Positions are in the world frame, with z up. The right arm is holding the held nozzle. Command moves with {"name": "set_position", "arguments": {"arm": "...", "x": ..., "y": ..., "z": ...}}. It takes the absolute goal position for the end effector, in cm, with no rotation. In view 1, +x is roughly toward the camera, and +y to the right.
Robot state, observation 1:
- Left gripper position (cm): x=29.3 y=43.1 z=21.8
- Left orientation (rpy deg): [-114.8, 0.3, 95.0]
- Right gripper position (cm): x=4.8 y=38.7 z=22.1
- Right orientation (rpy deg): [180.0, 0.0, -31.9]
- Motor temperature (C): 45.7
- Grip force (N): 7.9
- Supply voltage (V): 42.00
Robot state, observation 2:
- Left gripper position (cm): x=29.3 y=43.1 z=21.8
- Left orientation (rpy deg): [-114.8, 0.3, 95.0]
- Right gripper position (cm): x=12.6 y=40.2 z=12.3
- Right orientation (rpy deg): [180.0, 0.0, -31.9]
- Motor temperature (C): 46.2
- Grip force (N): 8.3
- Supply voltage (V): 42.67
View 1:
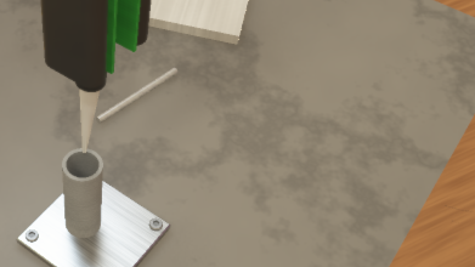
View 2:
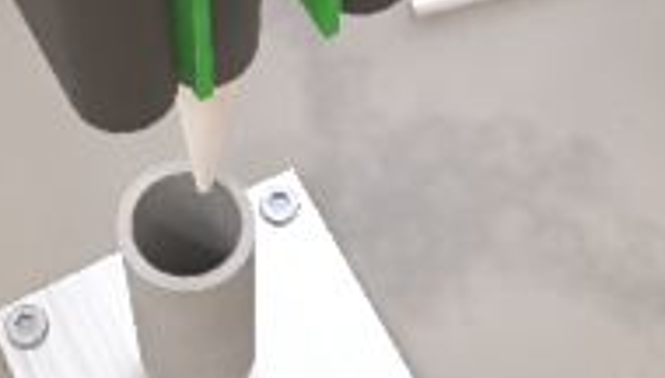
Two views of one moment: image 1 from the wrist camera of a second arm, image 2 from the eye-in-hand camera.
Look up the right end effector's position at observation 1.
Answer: x=4.8 y=38.7 z=22.1
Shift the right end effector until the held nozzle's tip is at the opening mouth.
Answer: {"name": "set_position", "arguments": {"arm": "right", "x": 13.0, "y": 40.2, "z": 11.9}}
